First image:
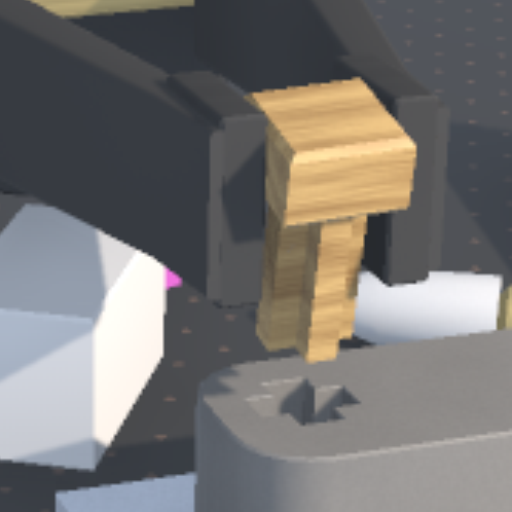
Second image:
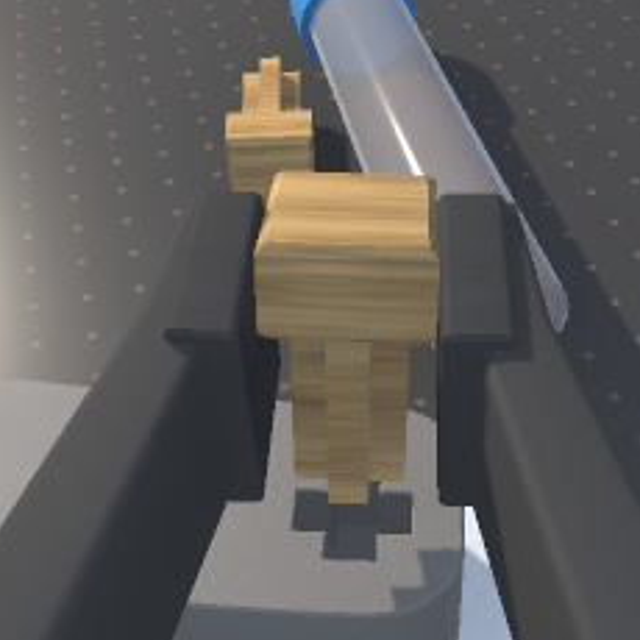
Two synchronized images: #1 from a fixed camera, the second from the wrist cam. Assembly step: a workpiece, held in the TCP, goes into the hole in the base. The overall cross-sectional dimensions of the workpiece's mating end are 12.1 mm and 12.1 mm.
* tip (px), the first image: (303, 335)
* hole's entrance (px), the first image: (302, 400)
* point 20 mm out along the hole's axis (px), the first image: (308, 262)
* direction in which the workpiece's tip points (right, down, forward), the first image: [-0.04, 0.80, 0.60]
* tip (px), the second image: (350, 467)
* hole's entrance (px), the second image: (353, 511)
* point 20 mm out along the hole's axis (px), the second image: (346, 407)
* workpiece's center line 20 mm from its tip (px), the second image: (350, 323)
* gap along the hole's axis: 9.5 mm
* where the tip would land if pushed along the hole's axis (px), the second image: (353, 514)
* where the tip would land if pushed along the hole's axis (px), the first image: (301, 400)
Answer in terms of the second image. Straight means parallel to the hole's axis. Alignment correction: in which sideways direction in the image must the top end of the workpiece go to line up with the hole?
Left
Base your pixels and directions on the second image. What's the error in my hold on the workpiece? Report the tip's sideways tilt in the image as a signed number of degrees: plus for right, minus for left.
-2.9°
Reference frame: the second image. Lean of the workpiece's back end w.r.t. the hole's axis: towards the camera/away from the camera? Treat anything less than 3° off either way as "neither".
away
